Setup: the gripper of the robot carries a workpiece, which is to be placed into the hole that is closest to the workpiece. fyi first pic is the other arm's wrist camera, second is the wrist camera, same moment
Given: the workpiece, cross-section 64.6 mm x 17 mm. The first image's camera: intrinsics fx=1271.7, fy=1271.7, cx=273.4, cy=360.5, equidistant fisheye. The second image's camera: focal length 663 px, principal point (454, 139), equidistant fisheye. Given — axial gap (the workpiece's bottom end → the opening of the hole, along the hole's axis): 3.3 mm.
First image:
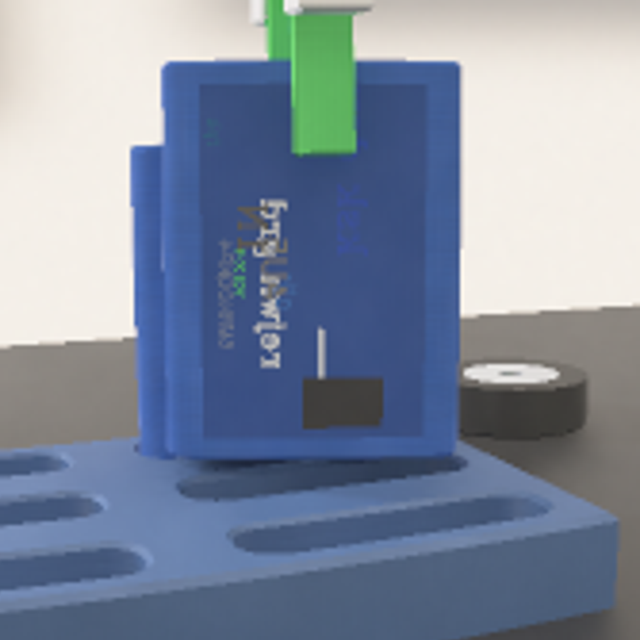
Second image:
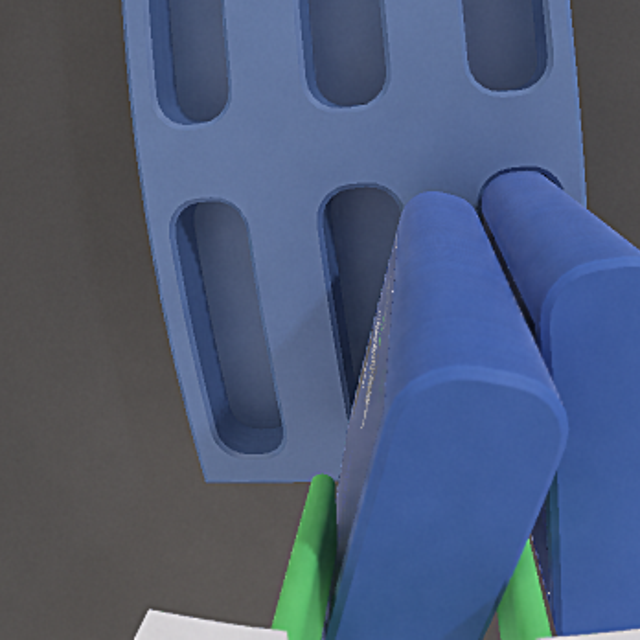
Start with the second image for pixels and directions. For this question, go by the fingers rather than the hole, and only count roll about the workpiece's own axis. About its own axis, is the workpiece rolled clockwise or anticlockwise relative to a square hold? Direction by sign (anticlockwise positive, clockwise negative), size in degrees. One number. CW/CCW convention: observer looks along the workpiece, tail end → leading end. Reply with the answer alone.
-12
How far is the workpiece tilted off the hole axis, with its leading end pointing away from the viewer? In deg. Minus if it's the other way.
-1
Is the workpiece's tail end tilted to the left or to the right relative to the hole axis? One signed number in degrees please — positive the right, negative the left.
1
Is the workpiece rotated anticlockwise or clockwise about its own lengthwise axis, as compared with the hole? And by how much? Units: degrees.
20° clockwise
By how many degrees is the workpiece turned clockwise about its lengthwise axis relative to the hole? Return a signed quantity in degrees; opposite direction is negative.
20
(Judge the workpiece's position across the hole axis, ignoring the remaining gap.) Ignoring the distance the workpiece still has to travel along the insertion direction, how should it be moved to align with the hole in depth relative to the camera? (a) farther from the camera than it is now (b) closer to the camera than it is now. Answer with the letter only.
a
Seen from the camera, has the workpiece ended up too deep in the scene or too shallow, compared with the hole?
Too shallow
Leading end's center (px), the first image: (312, 450)
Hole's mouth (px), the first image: (326, 474)
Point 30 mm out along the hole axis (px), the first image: (325, 338)
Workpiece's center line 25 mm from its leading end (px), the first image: (312, 340)
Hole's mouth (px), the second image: (375, 329)
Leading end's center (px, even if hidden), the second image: (410, 331)
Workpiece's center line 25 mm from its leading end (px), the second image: (410, 381)
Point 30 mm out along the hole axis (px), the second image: (365, 387)
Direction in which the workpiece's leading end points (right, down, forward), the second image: [-0.06, -0.10, 0.99]
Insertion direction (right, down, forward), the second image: [-0.05, -0.09, 0.99]
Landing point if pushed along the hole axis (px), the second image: (410, 325)
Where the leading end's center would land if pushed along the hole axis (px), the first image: (312, 465)
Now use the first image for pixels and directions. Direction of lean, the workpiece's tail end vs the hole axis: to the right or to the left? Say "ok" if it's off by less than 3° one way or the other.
ok
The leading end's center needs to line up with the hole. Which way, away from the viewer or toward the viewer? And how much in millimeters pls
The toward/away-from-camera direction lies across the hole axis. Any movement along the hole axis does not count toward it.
7.4 mm toward
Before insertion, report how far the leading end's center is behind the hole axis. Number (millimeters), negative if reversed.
7.4
